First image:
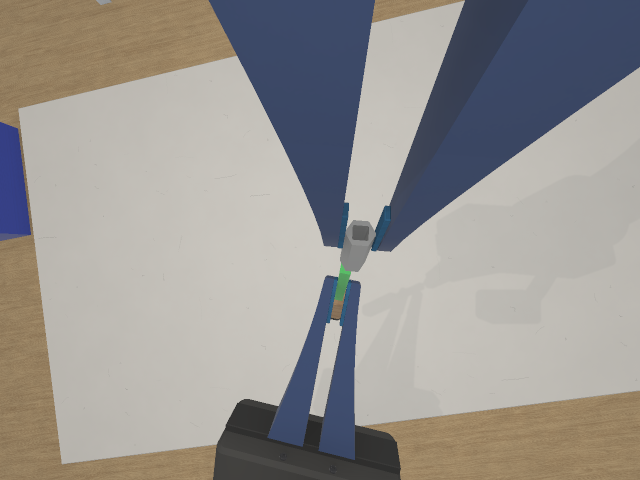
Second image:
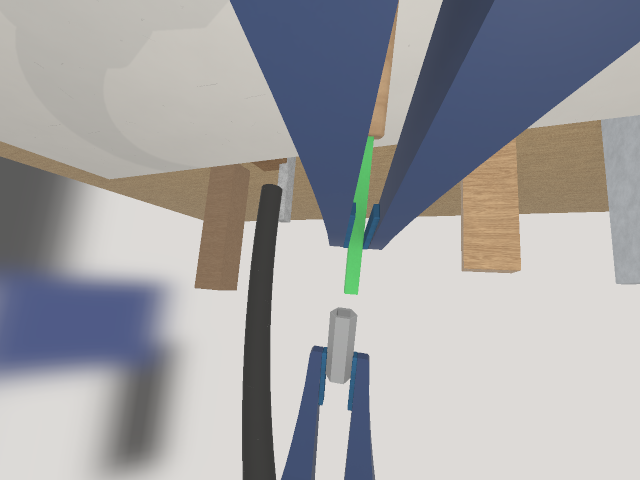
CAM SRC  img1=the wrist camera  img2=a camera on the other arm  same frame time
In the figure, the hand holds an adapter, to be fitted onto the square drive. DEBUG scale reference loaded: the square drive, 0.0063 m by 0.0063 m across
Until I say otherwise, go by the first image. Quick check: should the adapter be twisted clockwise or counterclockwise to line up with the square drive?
clockwise

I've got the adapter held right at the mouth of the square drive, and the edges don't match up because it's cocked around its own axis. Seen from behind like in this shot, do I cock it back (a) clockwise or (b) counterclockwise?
a

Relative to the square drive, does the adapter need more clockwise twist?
Yes.

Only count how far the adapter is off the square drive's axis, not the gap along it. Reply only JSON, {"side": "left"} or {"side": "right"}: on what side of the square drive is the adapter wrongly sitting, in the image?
{"side": "right"}
